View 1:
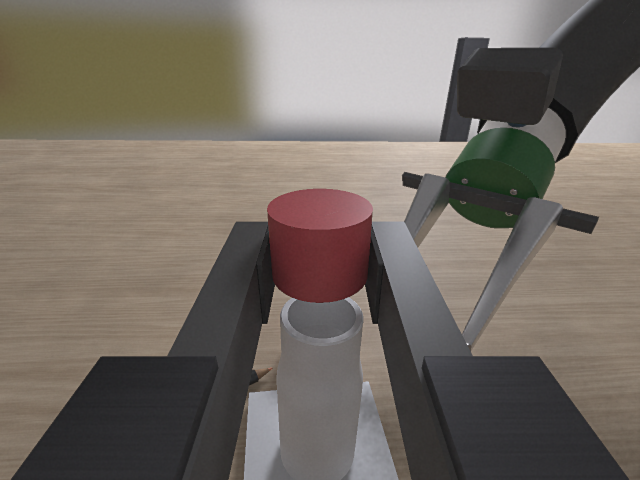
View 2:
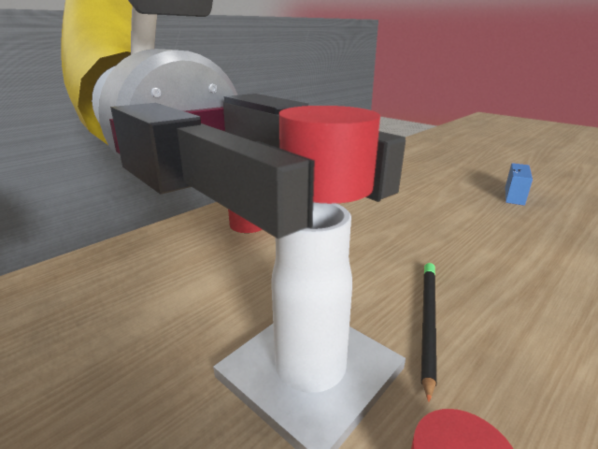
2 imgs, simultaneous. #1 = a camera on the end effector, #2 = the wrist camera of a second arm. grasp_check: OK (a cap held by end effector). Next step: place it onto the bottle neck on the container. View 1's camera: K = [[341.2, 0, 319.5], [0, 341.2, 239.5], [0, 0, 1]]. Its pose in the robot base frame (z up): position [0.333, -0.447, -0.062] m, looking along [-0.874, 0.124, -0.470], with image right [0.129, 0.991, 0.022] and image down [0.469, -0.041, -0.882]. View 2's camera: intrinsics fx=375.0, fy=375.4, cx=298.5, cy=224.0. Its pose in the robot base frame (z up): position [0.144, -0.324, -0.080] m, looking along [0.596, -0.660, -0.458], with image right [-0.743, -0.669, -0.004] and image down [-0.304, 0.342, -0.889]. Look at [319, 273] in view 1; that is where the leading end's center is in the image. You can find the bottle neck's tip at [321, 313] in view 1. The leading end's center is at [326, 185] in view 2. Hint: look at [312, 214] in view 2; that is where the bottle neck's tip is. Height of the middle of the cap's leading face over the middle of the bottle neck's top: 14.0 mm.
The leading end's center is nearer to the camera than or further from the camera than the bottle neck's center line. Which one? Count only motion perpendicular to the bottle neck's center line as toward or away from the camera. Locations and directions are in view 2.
nearer

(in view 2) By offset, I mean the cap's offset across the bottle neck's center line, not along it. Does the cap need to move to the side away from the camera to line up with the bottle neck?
Yes
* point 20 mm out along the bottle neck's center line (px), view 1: [323, 269]
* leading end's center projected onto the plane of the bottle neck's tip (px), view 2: [324, 218]
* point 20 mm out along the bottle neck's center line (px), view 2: [313, 167]

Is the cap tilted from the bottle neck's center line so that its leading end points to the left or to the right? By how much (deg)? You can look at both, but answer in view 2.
left, 0.8°
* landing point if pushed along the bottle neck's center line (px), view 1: [319, 303]

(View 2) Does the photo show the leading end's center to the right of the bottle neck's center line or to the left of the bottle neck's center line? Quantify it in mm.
right, 5.0 mm
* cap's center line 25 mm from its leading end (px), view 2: [329, 119]
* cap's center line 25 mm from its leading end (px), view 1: [319, 212]
